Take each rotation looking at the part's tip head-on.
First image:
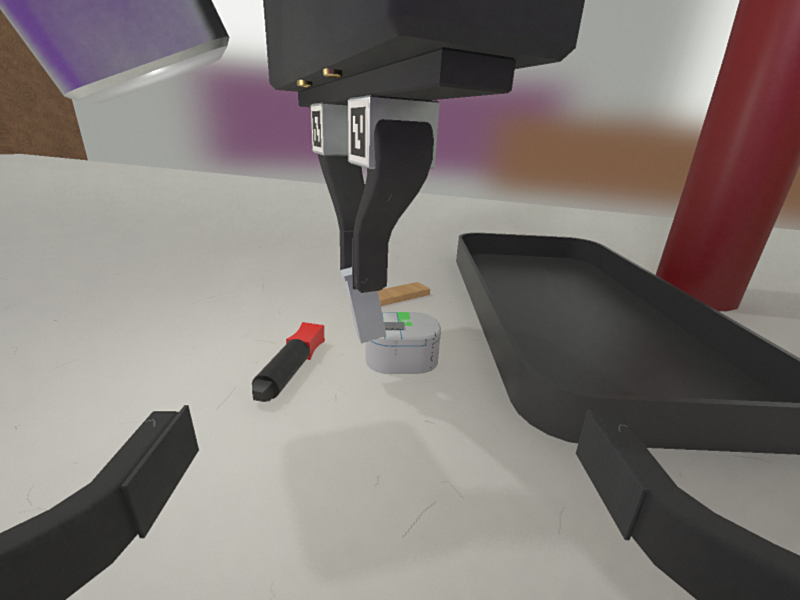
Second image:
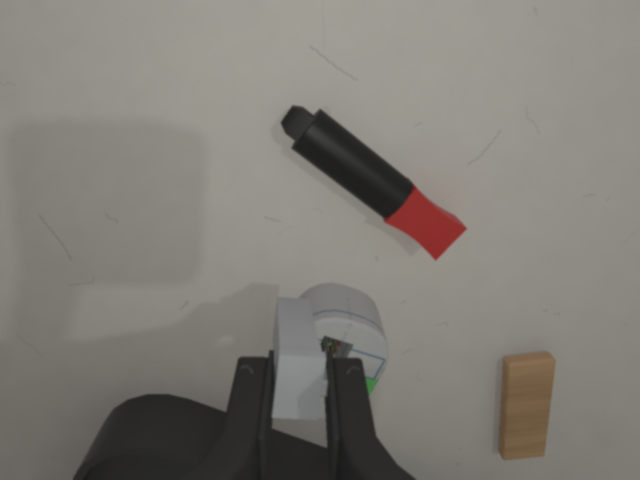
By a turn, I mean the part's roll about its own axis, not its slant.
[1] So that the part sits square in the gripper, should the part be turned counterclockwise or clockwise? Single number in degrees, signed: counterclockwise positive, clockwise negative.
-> -6
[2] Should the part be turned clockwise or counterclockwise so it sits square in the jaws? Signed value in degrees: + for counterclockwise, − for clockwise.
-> -6
